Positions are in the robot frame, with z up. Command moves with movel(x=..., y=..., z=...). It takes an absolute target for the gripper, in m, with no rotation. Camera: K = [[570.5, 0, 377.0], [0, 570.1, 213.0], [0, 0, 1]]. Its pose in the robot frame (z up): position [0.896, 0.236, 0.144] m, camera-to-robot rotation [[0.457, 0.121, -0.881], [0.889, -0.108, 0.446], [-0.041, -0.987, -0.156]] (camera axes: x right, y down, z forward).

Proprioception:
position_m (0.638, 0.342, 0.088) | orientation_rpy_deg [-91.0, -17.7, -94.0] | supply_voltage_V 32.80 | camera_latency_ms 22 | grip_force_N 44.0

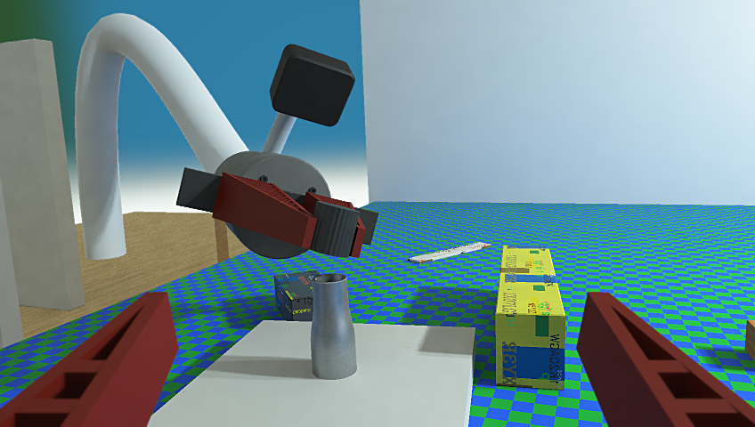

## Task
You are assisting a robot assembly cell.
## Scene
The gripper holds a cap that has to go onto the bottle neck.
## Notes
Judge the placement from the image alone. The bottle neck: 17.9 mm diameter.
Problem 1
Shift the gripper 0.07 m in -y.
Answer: movel(x=0.638, y=0.272, z=0.088)
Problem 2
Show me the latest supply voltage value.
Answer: 32.80 V
